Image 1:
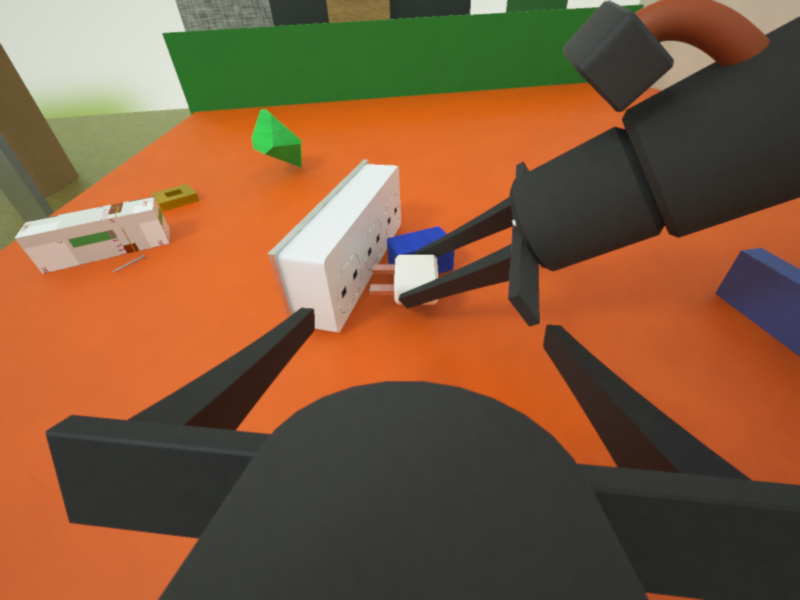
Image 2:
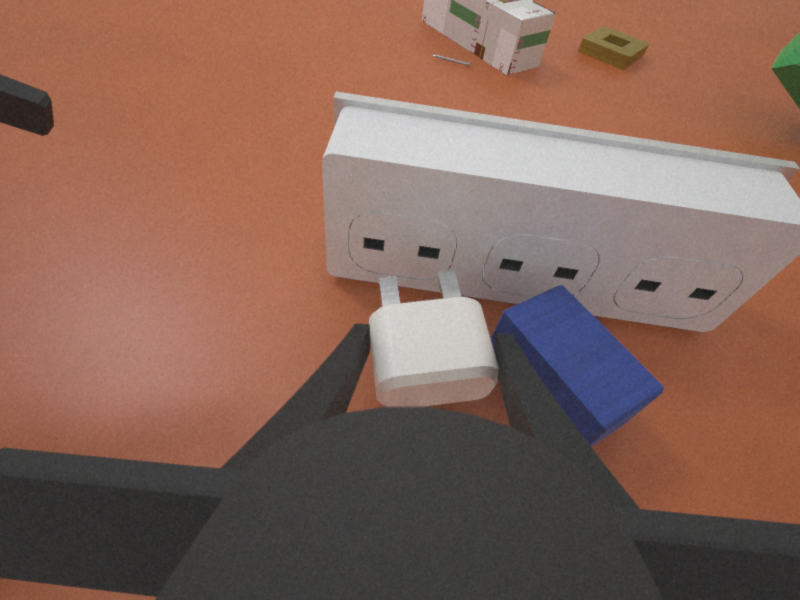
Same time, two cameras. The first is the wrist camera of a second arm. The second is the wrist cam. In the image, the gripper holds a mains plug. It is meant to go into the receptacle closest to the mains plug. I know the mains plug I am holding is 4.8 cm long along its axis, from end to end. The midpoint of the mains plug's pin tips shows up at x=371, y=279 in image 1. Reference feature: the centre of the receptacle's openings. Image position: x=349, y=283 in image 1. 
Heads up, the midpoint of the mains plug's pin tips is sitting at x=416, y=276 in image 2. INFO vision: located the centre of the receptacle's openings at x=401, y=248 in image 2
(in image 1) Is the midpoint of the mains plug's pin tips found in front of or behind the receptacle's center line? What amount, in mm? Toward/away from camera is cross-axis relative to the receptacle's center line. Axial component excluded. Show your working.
Image 1: tip at x=371, y=279, receptacle at x=349, y=283
Image 2: tip at x=416, y=276, receptacle at x=401, y=248
Let g be the gap along the axis, d the offset away from image 1's camera, and s the offset downward in image 1
s ≈ -4.9 mm
In image 1 it looks 14.8 mm out along the axis: 0.93 g + 0.37 d = 14.8
In image 2 it looks 7.4 mm across the axis (right is positive): 0.79 d - 0.61 s = 7.4
Solving: g = 13.7 mm, d = 5.6 mm
So: 5.6 mm behind
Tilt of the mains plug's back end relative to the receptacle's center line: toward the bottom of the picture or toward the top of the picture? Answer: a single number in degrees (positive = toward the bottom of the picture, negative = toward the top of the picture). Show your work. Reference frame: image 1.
Tip at x=371, y=279
30 mm back along its center line: x=412, y=279
If it were straight, that would be at x=411, y=284
The difference has a component of 5.4 px toward the top of the picture
At about 1.39 px/mm, that's 5.4 / 1.39 = 3.9 mm
Its back end leans asin(3.9 / 30) = 7° that way, so its tip points toward the bottom of the picture
So: -7
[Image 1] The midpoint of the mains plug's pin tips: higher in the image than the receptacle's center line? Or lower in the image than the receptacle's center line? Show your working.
Tip at x=371, y=279, receptacle at x=349, y=283
Gap along the axis ≈ 13.8 mm
Pushed straight in, it lands at x=353, y=277
Its miss has a component of 6.7 px toward the top of the picture
Scale that way ≈ 1.37 px/mm
Offset = 6.7 / 1.37 = 4.9 mm
So: Higher
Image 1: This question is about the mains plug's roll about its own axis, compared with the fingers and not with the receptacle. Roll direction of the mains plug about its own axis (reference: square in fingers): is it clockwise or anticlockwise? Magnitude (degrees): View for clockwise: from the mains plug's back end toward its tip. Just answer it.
0 deg
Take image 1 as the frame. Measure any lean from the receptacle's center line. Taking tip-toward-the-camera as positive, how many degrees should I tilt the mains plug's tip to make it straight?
-12 degrees
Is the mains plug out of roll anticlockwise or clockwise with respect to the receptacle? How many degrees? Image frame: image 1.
7 deg anticlockwise
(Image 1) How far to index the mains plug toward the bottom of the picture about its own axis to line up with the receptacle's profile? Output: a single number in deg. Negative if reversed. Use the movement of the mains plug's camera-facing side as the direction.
-7
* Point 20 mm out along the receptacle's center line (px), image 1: x=376, y=286
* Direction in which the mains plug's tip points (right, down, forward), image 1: [-1.00, 0.00, 0.04]
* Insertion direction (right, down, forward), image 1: [-0.96, -0.13, 0.23]
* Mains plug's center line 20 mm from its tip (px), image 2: x=425, y=320
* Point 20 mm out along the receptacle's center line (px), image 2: x=395, y=286
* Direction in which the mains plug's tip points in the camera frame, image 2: [-0.12, -0.80, 0.59]
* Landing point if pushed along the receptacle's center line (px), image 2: x=419, y=250
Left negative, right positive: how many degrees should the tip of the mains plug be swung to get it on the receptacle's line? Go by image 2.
14°
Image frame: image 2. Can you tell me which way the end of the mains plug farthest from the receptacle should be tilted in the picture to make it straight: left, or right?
Left
